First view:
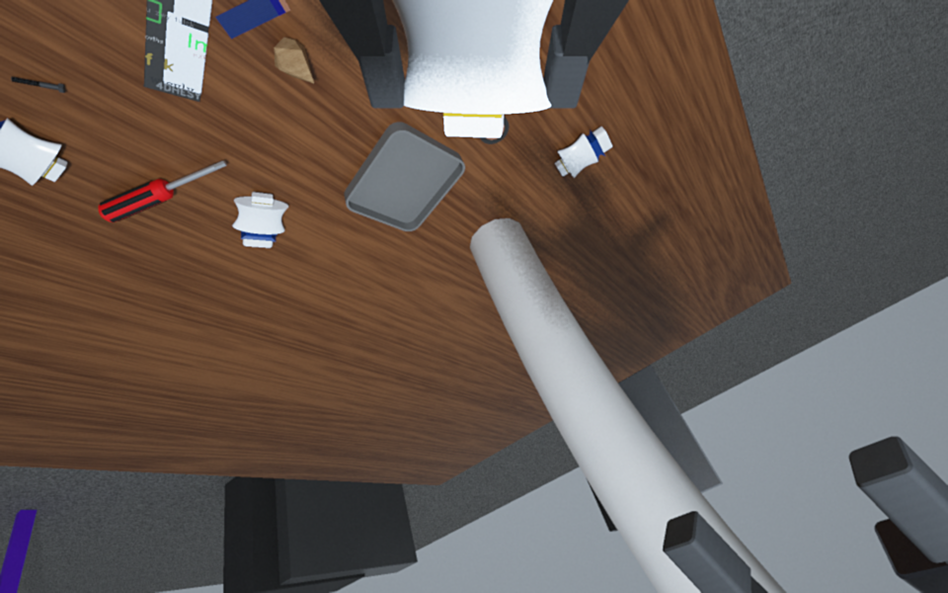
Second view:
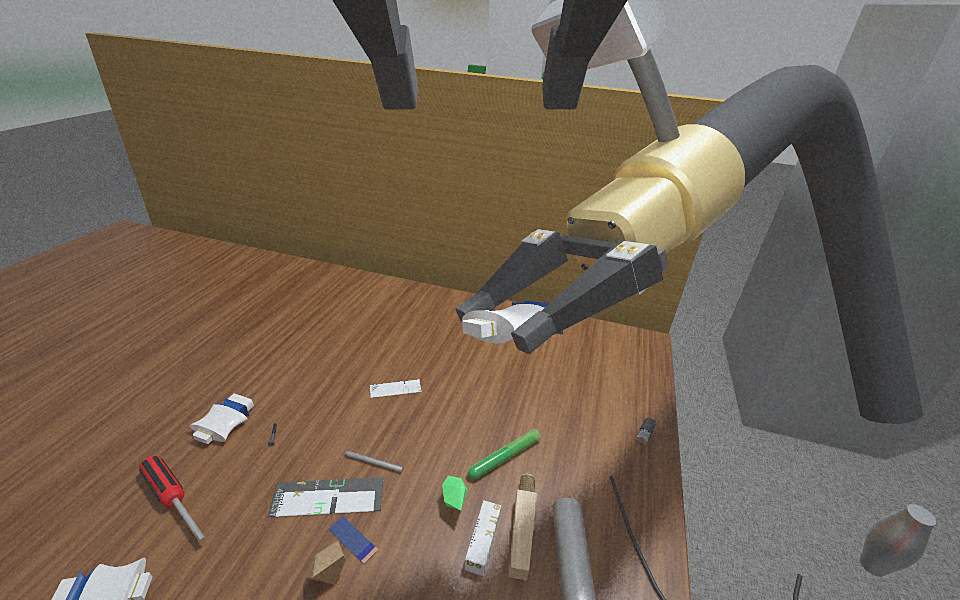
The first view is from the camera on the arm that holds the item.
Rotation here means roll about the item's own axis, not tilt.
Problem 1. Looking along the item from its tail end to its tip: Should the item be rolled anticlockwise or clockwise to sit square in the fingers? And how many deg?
anticlockwise, 8 degrees
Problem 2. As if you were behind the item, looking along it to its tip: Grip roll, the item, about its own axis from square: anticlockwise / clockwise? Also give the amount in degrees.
clockwise, 8 degrees
